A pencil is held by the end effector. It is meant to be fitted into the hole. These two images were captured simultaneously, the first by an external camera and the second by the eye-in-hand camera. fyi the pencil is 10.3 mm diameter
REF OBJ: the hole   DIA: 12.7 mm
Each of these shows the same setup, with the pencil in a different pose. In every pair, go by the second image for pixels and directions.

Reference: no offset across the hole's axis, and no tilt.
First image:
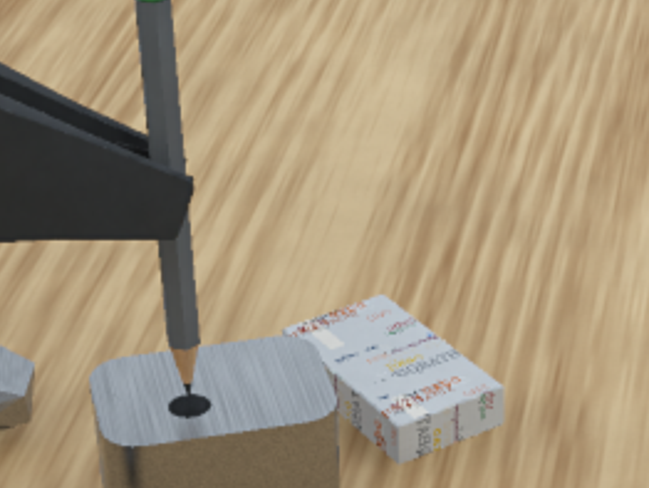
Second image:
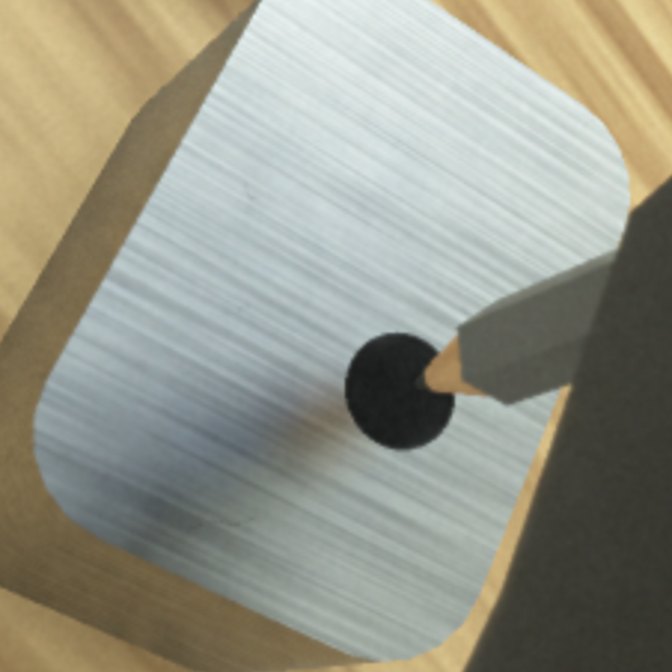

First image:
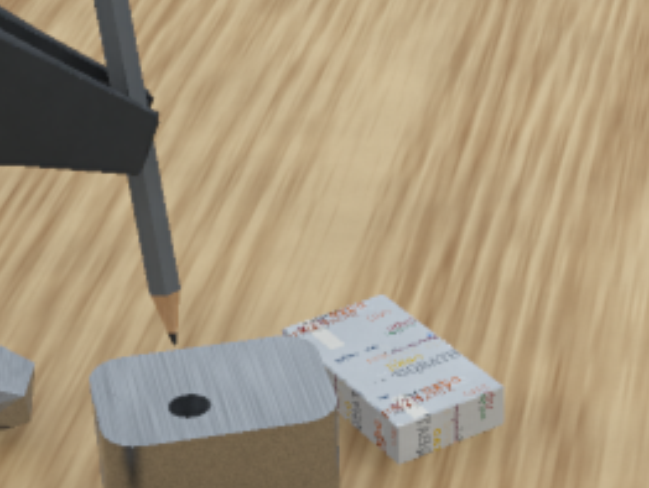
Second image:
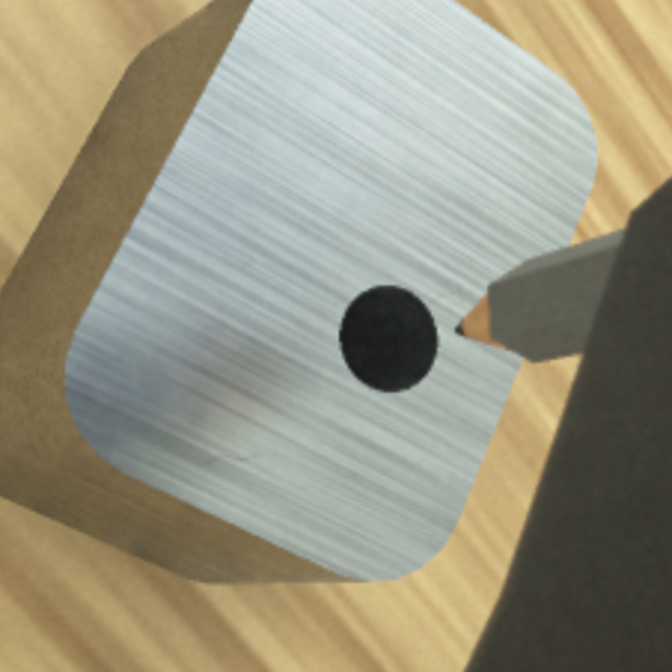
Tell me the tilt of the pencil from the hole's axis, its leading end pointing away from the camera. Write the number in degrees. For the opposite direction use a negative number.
+7
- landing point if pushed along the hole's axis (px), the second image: [370, 351]
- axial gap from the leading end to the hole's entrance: 20.4 mm

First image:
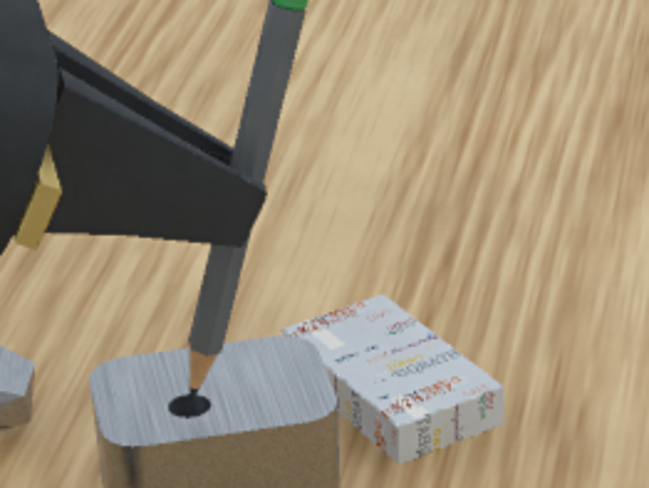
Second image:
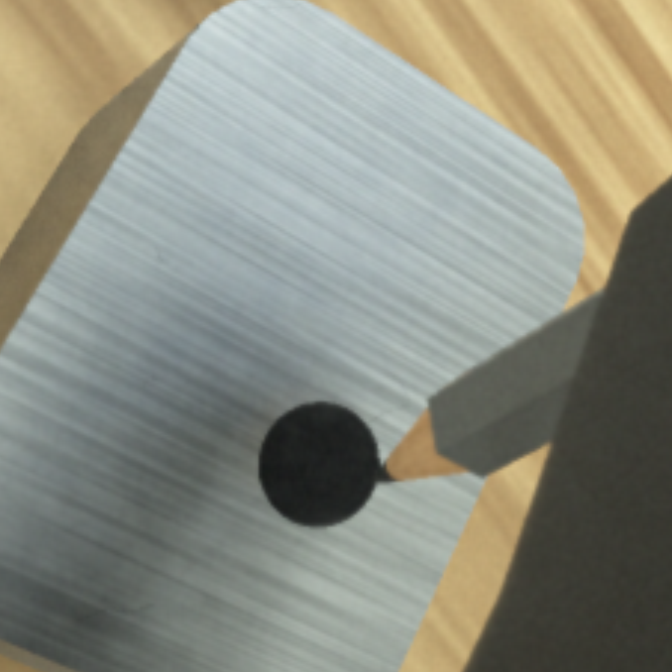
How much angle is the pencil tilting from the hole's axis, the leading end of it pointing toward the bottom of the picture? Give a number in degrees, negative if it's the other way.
+14
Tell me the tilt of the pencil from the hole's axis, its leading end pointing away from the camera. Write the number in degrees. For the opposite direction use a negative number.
-9
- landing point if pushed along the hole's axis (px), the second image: [359, 480]
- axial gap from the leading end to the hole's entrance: 5.0 mm

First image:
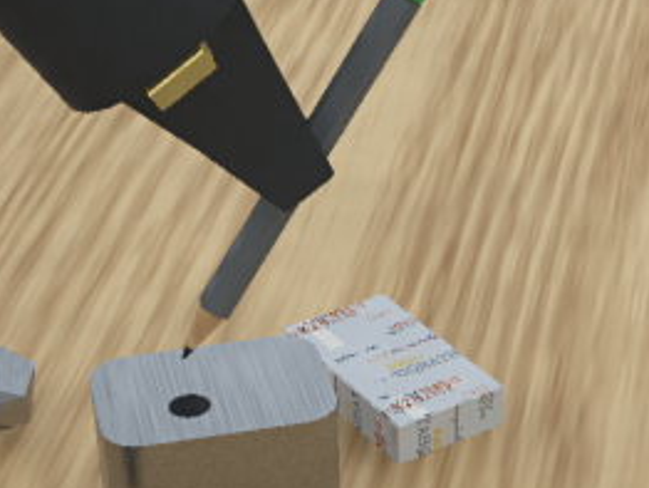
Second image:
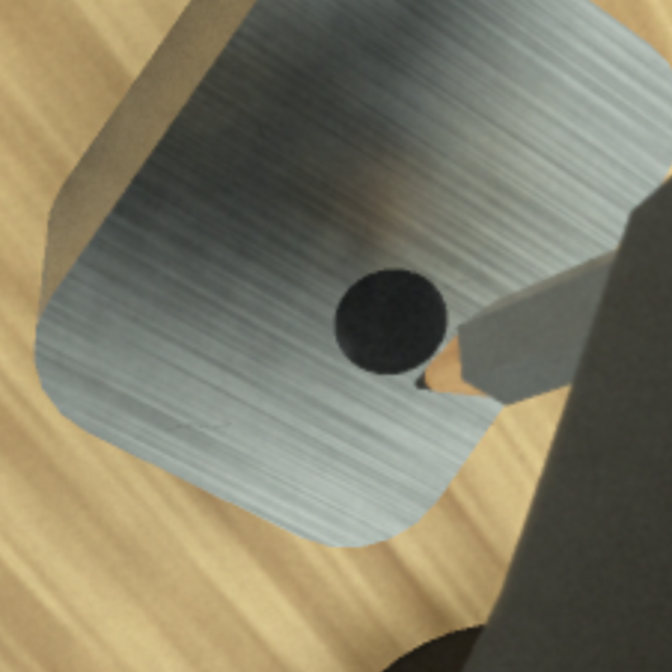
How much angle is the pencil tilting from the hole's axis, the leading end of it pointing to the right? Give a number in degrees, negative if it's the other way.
-27
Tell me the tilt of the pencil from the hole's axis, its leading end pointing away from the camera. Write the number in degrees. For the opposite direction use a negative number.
+21
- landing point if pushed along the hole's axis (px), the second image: [393, 331]
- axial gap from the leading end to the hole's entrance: 16.9 mm

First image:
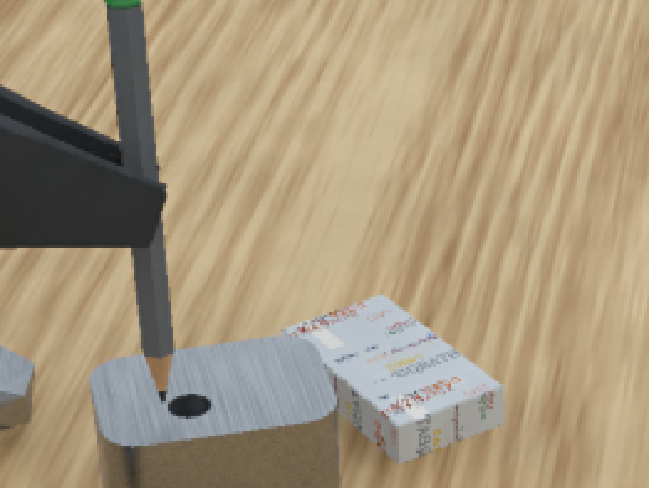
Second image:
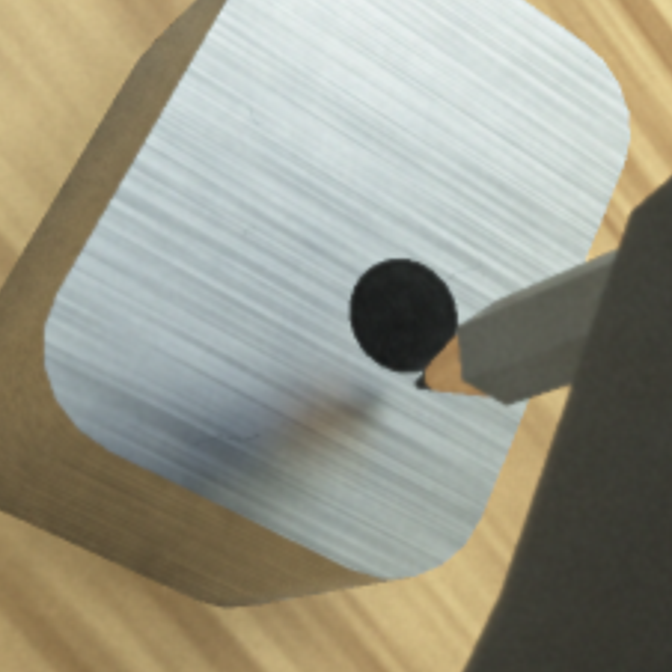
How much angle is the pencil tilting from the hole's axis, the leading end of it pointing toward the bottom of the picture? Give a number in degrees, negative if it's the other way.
0
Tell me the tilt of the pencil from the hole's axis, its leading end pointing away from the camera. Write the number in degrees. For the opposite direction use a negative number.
0
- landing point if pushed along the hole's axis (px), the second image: [400, 391]
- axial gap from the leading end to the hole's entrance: 4.6 mm
